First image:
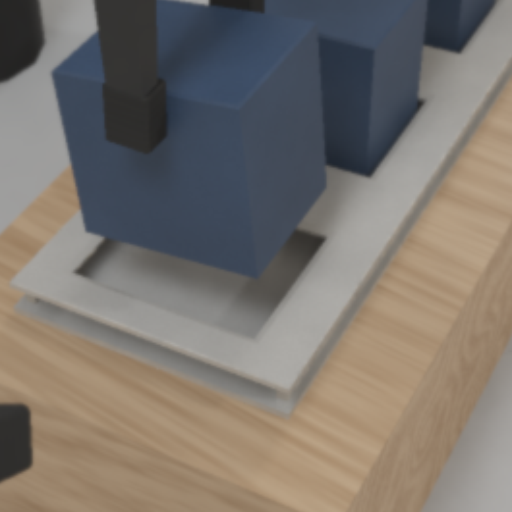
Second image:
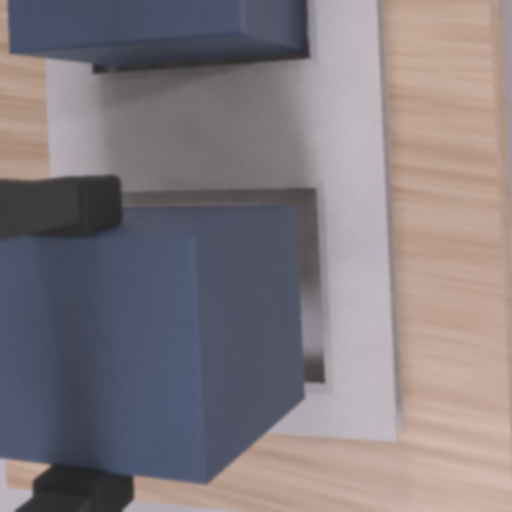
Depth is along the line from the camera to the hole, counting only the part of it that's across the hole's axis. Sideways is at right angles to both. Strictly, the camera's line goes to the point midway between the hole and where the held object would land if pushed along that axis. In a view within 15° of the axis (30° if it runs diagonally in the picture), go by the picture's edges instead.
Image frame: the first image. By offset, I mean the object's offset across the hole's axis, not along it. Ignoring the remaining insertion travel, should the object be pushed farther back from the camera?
Yes.
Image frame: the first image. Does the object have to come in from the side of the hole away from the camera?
No
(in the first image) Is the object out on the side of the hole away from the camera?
No
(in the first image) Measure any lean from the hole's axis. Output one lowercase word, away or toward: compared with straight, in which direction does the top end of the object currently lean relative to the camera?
away
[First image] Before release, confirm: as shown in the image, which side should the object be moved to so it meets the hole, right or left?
Left
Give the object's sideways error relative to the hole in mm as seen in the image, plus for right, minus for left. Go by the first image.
+2 mm
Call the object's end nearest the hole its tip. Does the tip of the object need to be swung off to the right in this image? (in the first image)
No.
